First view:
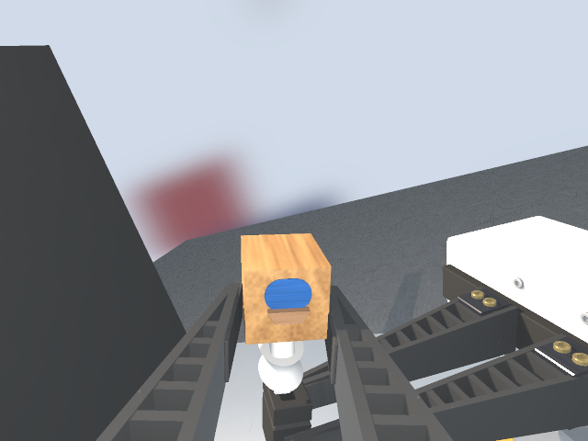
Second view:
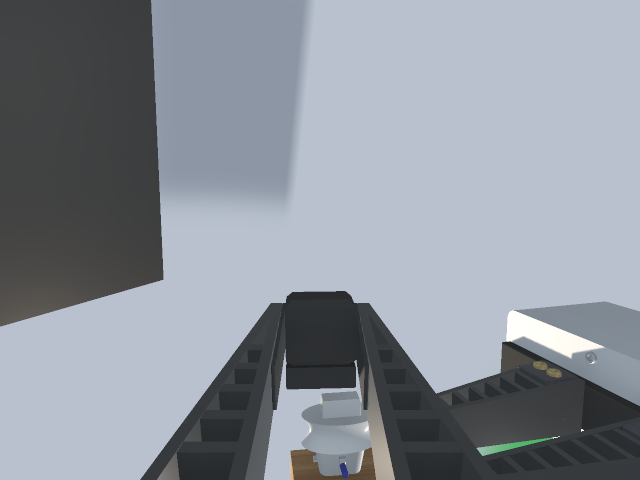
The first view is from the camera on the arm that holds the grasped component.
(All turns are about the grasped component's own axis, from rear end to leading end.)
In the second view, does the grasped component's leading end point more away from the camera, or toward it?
toward
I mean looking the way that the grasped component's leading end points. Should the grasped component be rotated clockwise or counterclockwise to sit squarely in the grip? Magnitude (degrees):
8 degrees clockwise
